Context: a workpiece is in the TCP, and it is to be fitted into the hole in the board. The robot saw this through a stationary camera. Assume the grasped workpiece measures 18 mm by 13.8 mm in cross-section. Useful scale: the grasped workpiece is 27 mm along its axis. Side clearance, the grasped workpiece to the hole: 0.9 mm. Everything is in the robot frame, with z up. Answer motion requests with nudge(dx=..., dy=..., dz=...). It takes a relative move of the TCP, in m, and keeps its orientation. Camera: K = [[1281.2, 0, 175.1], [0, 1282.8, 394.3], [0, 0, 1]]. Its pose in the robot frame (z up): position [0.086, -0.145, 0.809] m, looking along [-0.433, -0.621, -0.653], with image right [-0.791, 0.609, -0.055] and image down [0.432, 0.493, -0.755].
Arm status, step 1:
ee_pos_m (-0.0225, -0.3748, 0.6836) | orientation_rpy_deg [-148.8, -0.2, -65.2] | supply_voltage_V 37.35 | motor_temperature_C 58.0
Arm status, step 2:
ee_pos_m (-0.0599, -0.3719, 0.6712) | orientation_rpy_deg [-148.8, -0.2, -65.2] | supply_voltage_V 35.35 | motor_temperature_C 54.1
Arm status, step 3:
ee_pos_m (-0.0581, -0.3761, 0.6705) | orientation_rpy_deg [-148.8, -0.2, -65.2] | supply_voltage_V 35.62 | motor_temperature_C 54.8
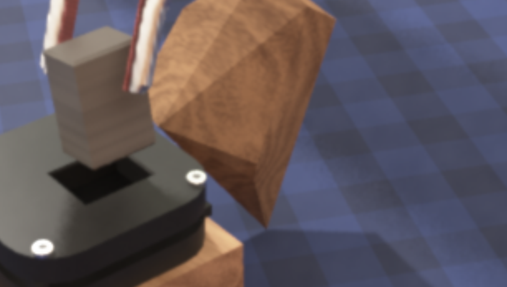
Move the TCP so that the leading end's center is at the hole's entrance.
nudge(dx=0.0008, dy=-0.0038, dz=-0.0078)

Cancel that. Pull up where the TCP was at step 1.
(-0.0225, -0.3748, 0.6836)

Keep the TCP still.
nudge(dx=0.0000, dy=0.0000, dz=0.0000)
